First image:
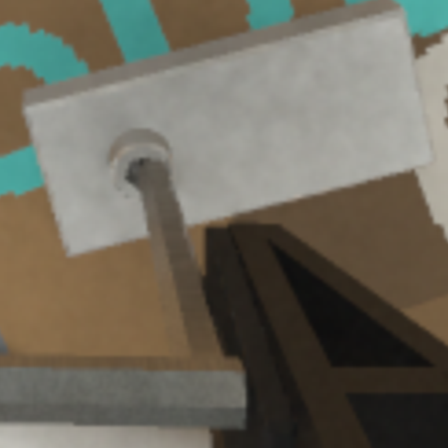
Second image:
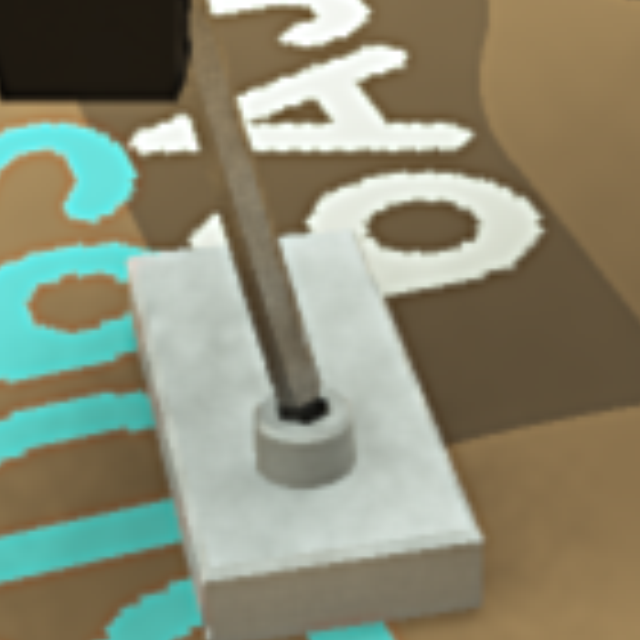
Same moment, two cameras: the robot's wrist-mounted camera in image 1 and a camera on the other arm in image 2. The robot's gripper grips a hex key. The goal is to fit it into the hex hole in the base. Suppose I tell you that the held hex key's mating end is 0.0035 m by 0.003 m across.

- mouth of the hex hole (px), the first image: [143, 173]
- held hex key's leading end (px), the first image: [153, 173]
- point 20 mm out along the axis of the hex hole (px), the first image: [162, 272]
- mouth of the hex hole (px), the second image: [303, 409]
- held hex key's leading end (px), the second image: [300, 395]
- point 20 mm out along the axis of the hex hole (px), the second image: [292, 145]
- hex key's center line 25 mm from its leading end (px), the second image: [203, 74]
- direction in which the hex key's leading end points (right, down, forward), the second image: [0.15, 0.76, 0.63]
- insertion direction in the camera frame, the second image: [-0.05, 0.80, 0.60]
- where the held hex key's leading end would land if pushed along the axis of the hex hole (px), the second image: [300, 400]
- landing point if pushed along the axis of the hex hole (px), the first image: [152, 171]

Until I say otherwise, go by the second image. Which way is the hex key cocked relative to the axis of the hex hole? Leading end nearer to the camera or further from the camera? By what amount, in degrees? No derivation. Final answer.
further, 1 degree

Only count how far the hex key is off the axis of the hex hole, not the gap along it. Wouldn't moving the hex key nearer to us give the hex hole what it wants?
Yes

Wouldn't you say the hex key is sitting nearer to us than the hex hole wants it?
No

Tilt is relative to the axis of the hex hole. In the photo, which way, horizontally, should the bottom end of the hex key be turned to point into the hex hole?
Left

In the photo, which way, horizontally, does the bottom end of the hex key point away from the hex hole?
Right

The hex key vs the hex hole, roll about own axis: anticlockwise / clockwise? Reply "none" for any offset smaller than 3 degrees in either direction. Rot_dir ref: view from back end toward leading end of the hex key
clockwise

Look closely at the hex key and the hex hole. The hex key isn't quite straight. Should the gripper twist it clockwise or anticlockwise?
anticlockwise
